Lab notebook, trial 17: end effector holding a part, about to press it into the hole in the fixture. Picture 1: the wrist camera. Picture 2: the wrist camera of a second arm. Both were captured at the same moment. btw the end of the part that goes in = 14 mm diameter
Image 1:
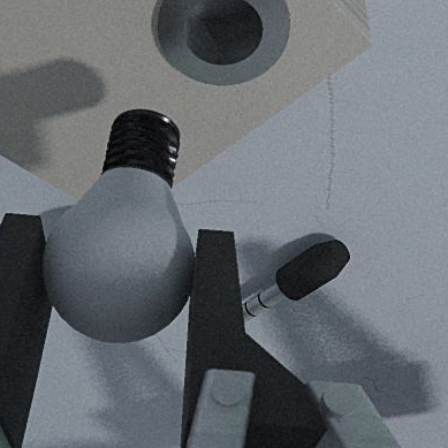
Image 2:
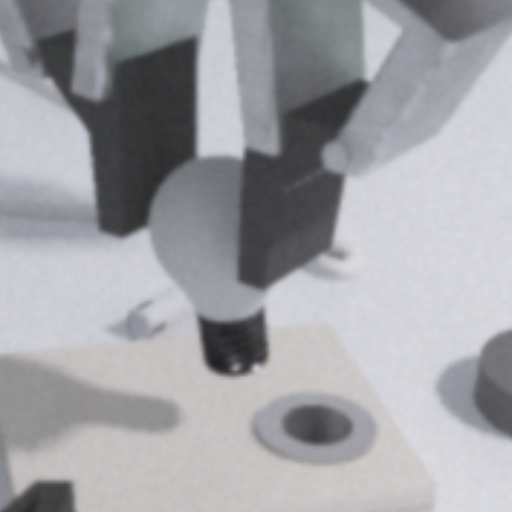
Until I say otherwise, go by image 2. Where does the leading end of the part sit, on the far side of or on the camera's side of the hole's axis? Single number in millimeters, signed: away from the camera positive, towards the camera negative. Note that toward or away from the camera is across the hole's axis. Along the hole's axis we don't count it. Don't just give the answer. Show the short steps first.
Image 2: leading end at (236, 358), hole at (316, 424)
Image 1: leading end at (146, 130), hole at (223, 32)
Let g be the gap along the axis, d the offset away from image 2's camera, and s the offset to the right in image 2
s ≈ -17.6 mm
In image 2 it looks 11.9 mm out along the axis: 0.83 g + 0.55 d + 0.02 s = 11.9
In image 1 it looks 18.4 mm out along the axis: 0.57 g - 0.73 d - 0.38 s = 18.4
Solving: g = 16.7 mm, d = -3.0 mm
Answer: -3.0
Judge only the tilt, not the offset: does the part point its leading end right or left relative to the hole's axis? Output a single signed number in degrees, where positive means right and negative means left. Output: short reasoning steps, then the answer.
Leading end at (236, 358)
30 mm back along its center line: (220, 229)
If it were straight, that would be at (242, 222)
The difference has a component of 21.1 px left
At about 5.3 px/mm, that's 21.1 / 5.3 = 4.0 mm
Its tail end leans asin(4.0 / 30) = 8° that way, so its leading end points right
Answer: 8
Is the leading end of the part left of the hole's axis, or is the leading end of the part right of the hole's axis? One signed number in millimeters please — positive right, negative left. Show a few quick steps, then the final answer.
Leading end at (236, 358), hole at (316, 424)
Gap along the axis ≈ 16.8 mm
Pushed straight in, it lands at (233, 426)
Its miss has a component of 82.9 px left
Scale that way ≈ 4.7 px/mm
Offset = 82.9 / 4.7 = 17.6 mm
Answer: -17.6
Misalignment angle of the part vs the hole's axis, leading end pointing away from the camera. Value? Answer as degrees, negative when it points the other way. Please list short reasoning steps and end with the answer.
Leading end at (236, 358)
30 mm back along its center line: (220, 229)
If it were straight, that would be at (242, 222)
The difference has a component of 6.2 px towards the camera
At about 2.26 px/mm, that's 6.2 / 2.26 = 2.7 mm
Its tail end leans asin(2.7 / 30) = 5° that way, so its leading end points away from the camera
Answer: 5
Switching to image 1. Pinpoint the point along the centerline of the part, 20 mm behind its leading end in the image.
(129, 217)
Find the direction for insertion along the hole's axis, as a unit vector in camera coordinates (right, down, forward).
[0.06, -0.82, 0.57]
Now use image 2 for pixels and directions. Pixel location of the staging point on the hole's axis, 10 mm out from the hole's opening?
(320, 384)
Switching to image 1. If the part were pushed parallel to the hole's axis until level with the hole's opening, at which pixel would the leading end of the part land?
(154, 75)
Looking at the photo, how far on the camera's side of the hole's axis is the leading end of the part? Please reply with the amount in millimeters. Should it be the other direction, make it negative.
-12.1
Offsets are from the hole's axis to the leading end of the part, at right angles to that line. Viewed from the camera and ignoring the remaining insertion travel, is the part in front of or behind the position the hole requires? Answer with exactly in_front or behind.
behind
